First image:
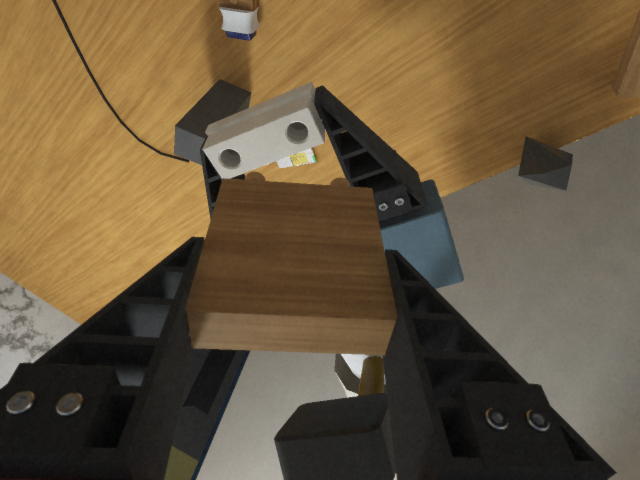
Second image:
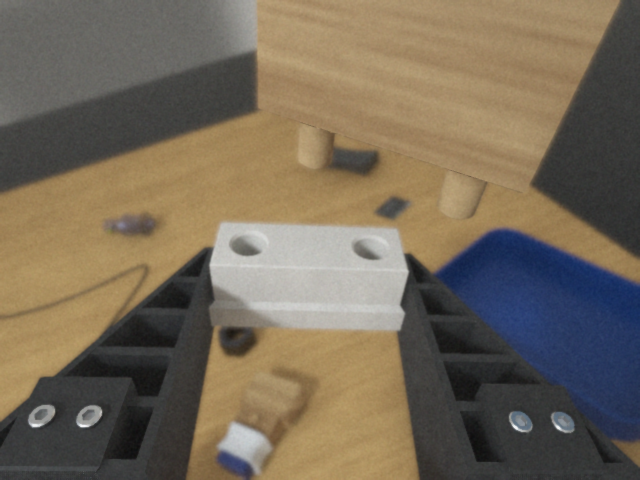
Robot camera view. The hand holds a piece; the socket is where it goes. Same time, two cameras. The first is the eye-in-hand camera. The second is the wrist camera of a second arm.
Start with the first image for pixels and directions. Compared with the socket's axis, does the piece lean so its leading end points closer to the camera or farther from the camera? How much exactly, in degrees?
0°

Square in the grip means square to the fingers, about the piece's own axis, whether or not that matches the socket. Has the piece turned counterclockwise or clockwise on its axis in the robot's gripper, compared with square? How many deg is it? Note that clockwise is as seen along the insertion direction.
counterclockwise, 1°

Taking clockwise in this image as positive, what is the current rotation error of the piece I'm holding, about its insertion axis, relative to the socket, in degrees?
+28°

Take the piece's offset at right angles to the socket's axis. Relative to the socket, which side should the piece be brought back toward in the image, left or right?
Left

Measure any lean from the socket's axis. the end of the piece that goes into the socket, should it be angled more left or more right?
right

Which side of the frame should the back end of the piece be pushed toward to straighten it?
Left
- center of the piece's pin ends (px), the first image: [297, 182]
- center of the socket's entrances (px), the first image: [262, 146]
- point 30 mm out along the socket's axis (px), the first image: [253, 183]
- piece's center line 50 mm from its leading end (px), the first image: [294, 273]
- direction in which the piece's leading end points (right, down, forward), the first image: [-0.02, -0.65, 0.76]
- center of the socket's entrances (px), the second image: [310, 244]
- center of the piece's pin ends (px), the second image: [381, 184]
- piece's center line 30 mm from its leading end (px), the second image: [412, 38]
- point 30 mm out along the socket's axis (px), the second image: [315, 143]
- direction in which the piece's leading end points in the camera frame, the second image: [-0.09, 0.75, 0.66]
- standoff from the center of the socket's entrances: 25 mm
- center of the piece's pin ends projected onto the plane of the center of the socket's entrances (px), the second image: [366, 268]
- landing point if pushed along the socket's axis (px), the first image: [301, 151]

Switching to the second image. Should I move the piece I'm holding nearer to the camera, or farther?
I should move it farther.

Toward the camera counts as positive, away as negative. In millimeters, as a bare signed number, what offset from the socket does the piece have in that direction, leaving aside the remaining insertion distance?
7
